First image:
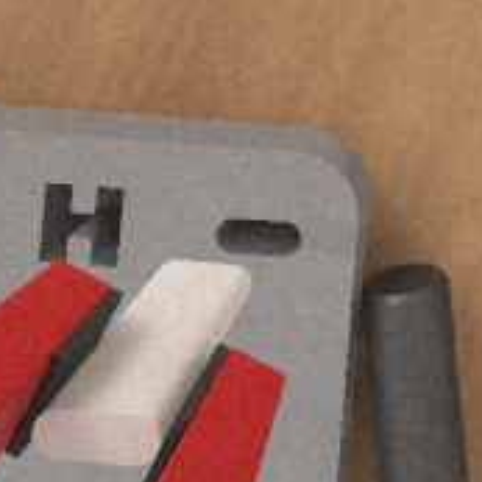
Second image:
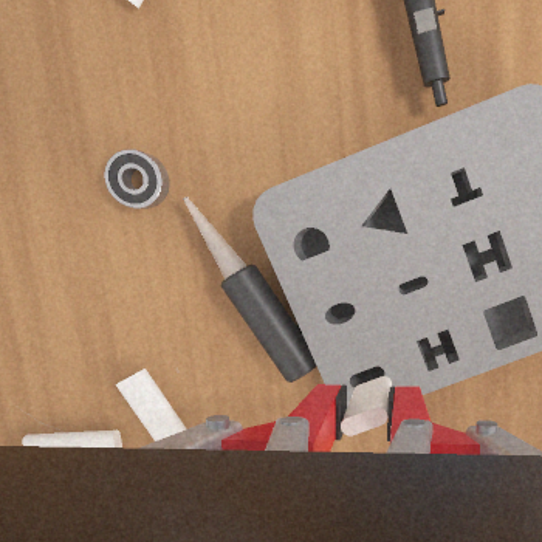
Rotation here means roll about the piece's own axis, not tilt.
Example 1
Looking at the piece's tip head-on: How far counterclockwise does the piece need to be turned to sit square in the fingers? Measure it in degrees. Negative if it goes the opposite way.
22
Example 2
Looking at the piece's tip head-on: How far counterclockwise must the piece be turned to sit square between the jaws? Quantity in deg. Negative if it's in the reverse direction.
22
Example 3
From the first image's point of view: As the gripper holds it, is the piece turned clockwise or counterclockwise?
Counterclockwise
